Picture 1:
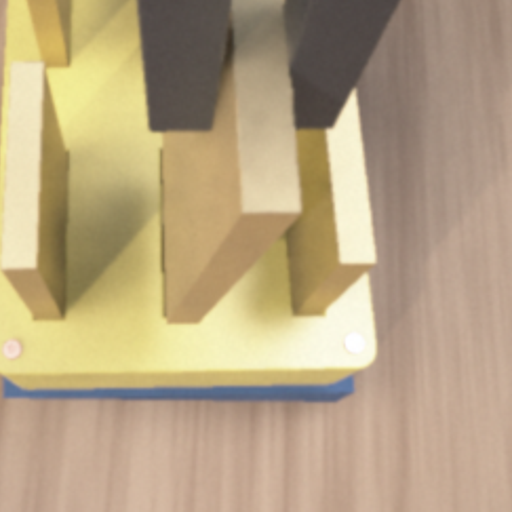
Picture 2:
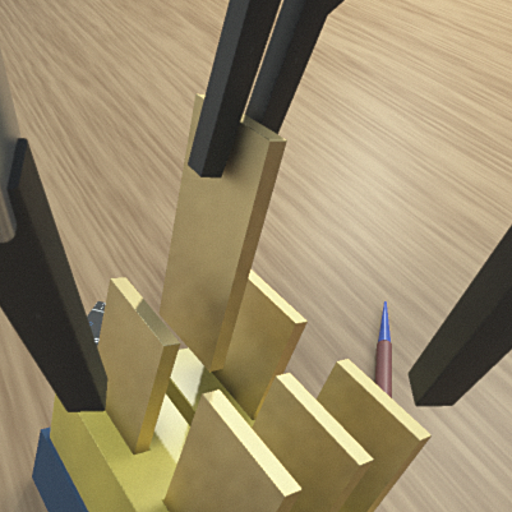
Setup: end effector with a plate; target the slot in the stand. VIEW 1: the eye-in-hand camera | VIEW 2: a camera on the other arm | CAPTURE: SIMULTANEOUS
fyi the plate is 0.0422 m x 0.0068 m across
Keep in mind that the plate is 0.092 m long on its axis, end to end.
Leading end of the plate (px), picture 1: x=179, y=223
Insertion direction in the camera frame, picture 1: [0.00, 0.41, 0.91]
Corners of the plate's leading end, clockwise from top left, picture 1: x=161, y=131, x=191, y=131, x=198, y=324, x=166, y=324

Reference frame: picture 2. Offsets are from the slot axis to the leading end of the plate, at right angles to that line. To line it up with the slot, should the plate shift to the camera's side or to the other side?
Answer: the camera's side

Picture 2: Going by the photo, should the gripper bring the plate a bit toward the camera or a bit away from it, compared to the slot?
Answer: A bit toward the camera, 5.1 mm.
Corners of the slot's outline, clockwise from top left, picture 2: x=150, y=372, x=163, y=370, x=211, y=431, x=197, y=435
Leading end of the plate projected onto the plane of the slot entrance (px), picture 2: x=173, y=391
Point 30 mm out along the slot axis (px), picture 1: x=180, y=194

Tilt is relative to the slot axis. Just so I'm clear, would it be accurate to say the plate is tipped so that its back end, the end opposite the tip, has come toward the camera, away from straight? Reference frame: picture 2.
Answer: Yes

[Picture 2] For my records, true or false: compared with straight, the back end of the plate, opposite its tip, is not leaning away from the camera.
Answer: True

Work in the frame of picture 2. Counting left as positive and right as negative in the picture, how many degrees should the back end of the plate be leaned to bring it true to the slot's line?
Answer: -4°
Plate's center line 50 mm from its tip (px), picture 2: x=212, y=234
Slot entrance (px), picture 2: x=179, y=401
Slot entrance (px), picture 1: x=176, y=229
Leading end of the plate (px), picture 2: x=189, y=340
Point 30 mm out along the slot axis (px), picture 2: x=196, y=349

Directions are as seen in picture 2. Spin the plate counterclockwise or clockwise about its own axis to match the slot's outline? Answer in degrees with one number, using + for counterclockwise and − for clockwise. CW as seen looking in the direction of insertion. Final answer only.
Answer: 0
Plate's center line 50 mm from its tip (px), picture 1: x=212, y=150
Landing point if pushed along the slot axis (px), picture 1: x=175, y=255
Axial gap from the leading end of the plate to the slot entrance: 30.1 mm
